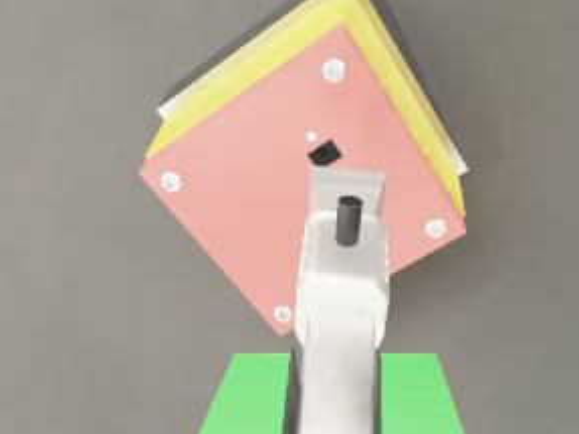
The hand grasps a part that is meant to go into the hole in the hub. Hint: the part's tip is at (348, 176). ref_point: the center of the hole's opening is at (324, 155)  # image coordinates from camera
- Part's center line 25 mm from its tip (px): (345, 234)
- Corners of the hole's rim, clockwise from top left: (307, 154), (330, 139), (342, 156), (319, 171)
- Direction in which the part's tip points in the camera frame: [0.00, -0.65, 0.76]
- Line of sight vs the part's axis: 24°
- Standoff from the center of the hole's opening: 21.3 mm
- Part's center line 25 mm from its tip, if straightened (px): (344, 235)
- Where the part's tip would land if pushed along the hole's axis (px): (350, 136)
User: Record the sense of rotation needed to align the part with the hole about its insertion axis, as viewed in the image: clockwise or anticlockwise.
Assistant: anticlockwise
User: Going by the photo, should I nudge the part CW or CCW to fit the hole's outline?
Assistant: Nudge it 39° CCW.
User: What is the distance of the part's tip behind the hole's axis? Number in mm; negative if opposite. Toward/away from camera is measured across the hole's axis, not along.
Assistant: -5.0
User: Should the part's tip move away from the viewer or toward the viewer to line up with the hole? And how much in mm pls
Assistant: 5.0 mm away
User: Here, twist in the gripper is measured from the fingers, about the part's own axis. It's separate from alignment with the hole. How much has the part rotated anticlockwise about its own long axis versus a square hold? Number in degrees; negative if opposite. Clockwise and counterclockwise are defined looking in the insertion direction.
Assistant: -6
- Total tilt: 0°
